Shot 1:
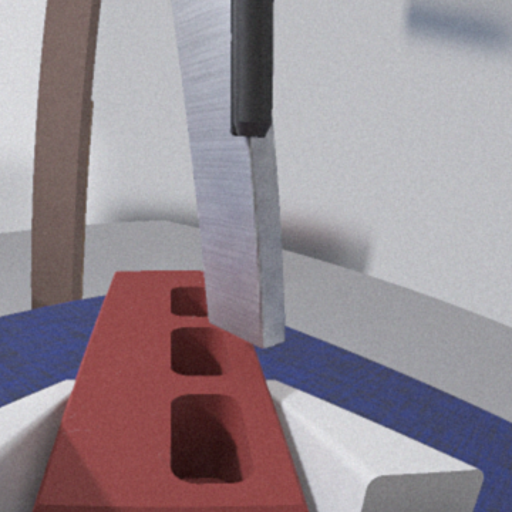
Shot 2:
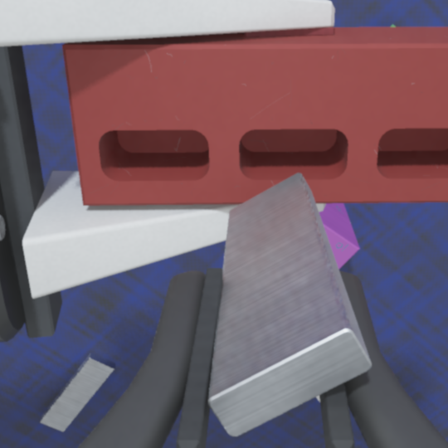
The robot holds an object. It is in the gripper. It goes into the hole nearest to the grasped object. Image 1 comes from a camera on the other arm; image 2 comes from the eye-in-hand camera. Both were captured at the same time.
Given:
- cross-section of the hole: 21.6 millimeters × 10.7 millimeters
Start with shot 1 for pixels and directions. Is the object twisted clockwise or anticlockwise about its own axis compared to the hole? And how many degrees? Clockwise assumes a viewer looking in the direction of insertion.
anticlockwise, 29 degrees
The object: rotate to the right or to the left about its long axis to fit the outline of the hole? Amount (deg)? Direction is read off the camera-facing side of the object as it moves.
left, 29 degrees
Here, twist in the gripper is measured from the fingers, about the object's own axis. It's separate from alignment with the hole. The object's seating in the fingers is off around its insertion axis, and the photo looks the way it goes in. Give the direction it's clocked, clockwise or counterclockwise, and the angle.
counterclockwise, 30°
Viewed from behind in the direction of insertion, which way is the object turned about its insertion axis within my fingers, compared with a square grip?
Anticlockwise
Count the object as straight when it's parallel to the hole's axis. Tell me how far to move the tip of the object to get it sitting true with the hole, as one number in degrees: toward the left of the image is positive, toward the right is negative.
7°
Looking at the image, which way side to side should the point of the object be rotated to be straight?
Left
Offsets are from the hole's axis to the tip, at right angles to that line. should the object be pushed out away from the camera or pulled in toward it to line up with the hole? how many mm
pushed out away from the camera, 4 mm
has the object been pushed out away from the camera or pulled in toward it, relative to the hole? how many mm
pulled in toward the camera, 4 mm
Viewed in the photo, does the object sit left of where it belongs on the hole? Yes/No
No
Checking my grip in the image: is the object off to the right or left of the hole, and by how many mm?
Right, 8 mm
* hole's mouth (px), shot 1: (198, 349)
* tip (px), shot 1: (245, 330)
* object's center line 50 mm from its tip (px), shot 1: (216, 34)
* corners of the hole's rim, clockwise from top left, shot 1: (170, 327), (221, 327), (233, 376), (170, 376)
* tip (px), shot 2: (270, 202)
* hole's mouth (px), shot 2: (293, 154)
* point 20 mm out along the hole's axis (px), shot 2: (300, 194)
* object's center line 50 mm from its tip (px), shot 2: (283, 326)
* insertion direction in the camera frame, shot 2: [-0.02, -0.40, 0.92]
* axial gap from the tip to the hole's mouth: 6 mm
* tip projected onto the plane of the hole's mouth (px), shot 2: (269, 191)
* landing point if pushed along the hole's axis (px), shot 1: (243, 360)
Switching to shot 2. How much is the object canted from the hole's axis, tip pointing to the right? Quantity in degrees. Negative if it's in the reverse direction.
-1
